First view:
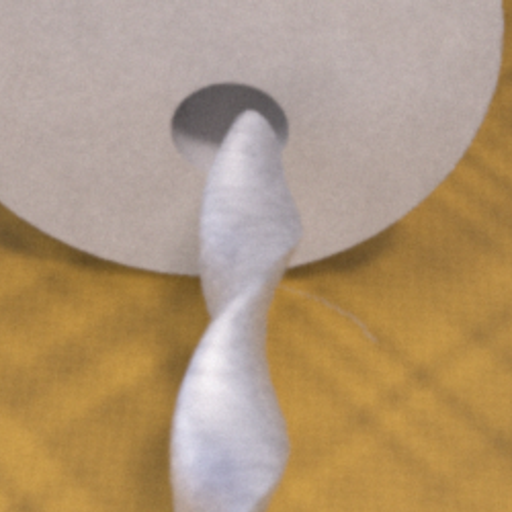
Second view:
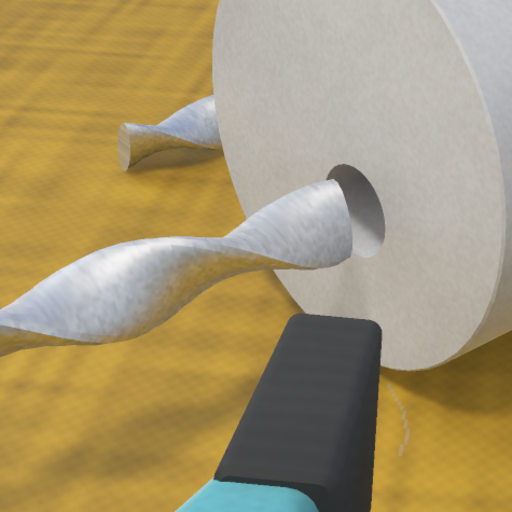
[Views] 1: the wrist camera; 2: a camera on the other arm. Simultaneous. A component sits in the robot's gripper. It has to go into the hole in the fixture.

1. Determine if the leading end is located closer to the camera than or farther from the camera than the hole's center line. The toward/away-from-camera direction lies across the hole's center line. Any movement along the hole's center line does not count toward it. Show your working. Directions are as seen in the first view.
The first view: leading end at [257, 150], hole at [229, 131]
The second view: leading end at [340, 219], hole at [354, 211]
Let g be the gap along the axis, d the offset away from the first view's camera, and s the offset to the right in the first view
s ≈ 3.1 mm
In the first view it looks 1.8 mm out along the axis: 0.65 g + 0.76 d - 0.01 s = 1.8
In the second view it looks 0.4 mm across the axis (down is positive): 0.84 d + 0.54 s = 0.4
Solving: g = 4.6 mm, d = -1.5 mm
Final answer: closer
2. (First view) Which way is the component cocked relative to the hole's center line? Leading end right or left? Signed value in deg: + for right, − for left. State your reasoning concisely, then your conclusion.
Leading end at [257, 150]
30 mm back along its center line: [236, 374]
If it were straight, that would be at [253, 375]
The difference has a component of 16.4 px left
At about 10.87 px/mm, that's 16.4 / 10.87 = 1.5 mm
Its tail end leans asin(1.5 / 30) = 3° that way, so its leading end points right
Final answer: 3
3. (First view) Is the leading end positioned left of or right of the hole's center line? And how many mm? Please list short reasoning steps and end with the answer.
Leading end at [257, 150], hole at [229, 131]
Gap along the axis ≈ 4.6 mm
Pushed straight in, it lands at [258, 121]
Its miss has a component of 28.5 px right
Scale that way ≈ 9.26 px/mm
Offset = 28.5 / 9.26 = 3.1 mm
Final answer: 3.1 mm right
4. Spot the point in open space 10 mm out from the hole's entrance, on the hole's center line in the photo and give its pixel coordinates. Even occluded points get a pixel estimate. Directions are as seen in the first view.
[227, 196]
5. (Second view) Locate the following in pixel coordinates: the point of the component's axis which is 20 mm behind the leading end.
[197, 267]
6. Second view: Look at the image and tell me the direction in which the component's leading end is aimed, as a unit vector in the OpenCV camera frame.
[0.76, -0.28, 0.59]
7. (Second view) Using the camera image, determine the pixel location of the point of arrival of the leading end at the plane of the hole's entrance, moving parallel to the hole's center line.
[368, 208]
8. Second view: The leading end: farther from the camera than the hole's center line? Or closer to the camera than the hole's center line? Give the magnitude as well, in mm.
3.4 mm closer
